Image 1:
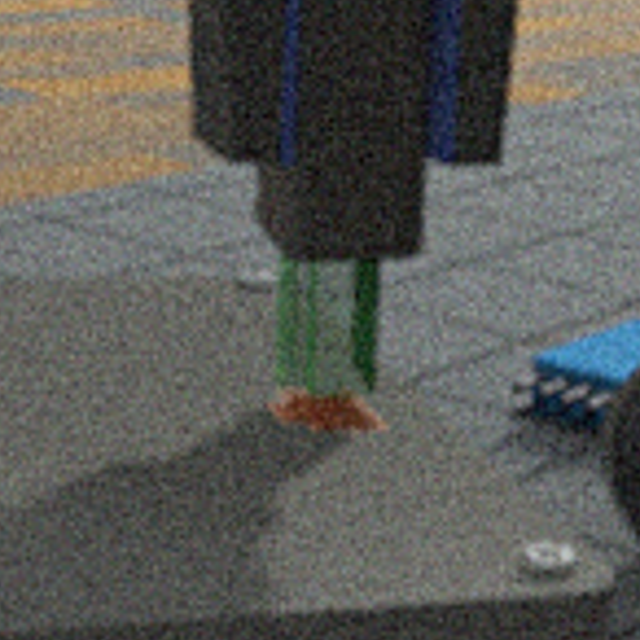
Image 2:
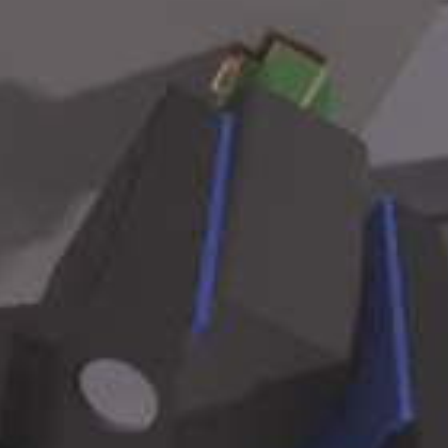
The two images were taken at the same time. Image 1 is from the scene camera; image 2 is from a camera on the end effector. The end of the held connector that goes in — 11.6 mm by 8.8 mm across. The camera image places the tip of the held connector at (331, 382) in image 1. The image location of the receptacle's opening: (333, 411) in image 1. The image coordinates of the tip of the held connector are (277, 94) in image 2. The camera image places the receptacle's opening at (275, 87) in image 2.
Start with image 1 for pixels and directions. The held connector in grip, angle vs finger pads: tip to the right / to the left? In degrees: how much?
1 degree right
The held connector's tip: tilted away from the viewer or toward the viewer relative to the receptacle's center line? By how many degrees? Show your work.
If it were straight, the held connector would be seen about 73° from end-on
It's seen about 73° from end-on
Its rear end leans 73 - 73 = 0°
So: 0 degrees
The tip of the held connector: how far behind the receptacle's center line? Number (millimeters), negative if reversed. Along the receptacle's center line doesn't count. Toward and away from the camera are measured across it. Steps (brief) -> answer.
Image 1: tip at (331, 382), receptacle at (333, 411)
Image 2: tip at (277, 94), receptacle at (275, 87)
Let g be the gap along the axis, d the offset away from image 1's camera, and s the offset to the right in image 1
s ≈ -0.3 mm
In image 1 it looks 3.0 mm out along the axis: 0.95 g + 0.3 d = 3.0
In image 2 it looks 0.7 mm out along the axis: 0.52 g - 0.67 d + 0.53 s = 0.7
Solving: g = 2.9 mm, d = 0.9 mm
So: 0.9
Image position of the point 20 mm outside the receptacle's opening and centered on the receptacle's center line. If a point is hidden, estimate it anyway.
(345, 222)
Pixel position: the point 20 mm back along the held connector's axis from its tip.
(338, 193)
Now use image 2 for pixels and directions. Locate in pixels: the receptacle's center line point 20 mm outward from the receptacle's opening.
(262, 198)
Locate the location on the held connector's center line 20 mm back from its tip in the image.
(258, 207)
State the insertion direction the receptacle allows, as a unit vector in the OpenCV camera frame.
[0.03, -0.46, 0.89]
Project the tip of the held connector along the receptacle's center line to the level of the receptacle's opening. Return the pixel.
(278, 81)
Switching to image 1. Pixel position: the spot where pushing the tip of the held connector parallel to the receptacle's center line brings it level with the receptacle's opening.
(330, 408)
